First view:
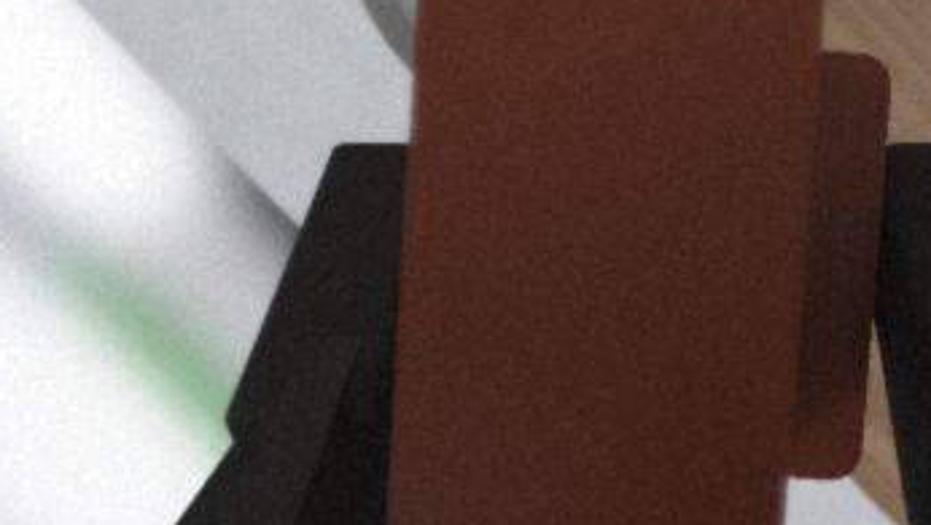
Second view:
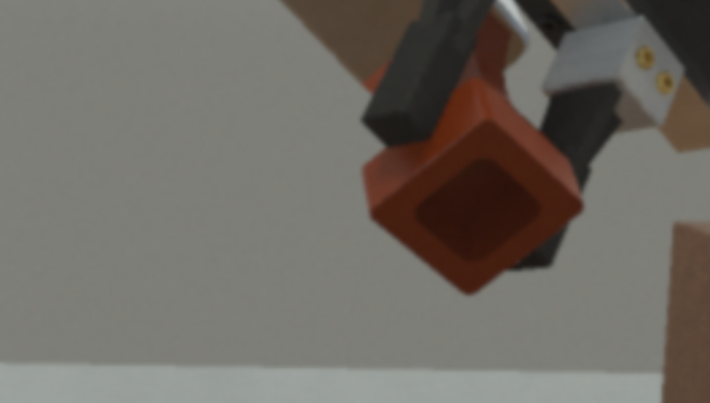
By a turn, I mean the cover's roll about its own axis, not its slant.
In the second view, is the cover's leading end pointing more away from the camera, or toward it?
toward
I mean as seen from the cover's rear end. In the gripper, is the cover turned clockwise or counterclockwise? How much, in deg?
4° clockwise
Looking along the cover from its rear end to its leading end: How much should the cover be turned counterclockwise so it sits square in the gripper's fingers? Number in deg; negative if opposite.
4
